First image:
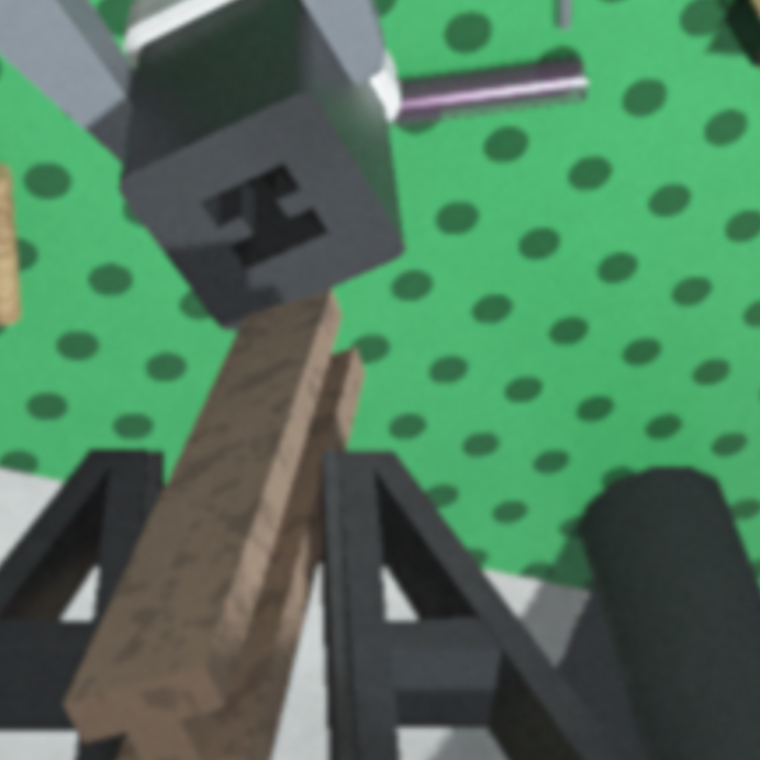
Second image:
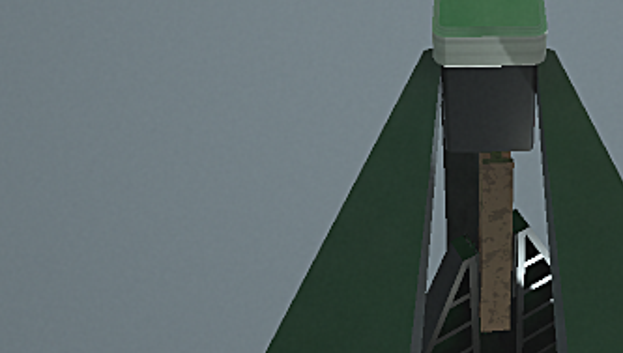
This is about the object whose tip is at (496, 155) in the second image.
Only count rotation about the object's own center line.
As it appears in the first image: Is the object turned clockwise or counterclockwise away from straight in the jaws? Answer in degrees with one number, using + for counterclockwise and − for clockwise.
23

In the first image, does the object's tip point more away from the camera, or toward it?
away
